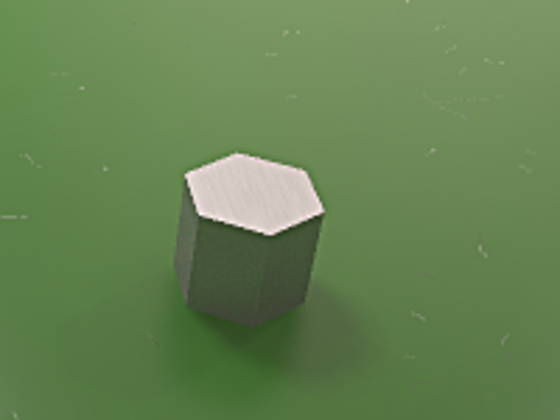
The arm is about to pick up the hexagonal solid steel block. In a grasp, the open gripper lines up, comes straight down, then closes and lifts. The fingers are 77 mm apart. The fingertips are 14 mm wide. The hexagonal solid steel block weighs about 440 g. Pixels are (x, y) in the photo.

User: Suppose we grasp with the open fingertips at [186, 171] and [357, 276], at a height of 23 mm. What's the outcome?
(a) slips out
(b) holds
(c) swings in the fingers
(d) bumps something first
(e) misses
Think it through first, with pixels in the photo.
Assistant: Way in: clear.
The fingers overlap it by 16 mm from their tips.
Width at the pads: 41 mm
Once gripped, the pads press on it head-on.
Weight: about 440 g
Center of mass: [245, 238], 10 mm horizontally from the middle of where it's gripped
The pads can hold that.
Answer: b
